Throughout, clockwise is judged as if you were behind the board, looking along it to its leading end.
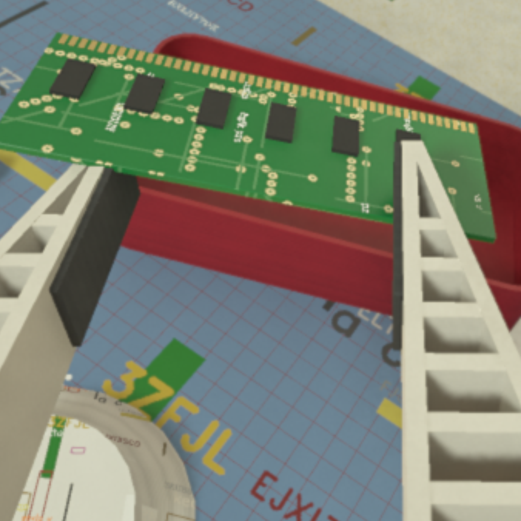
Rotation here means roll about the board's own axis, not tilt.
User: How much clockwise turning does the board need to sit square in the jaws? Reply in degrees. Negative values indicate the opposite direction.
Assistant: -15
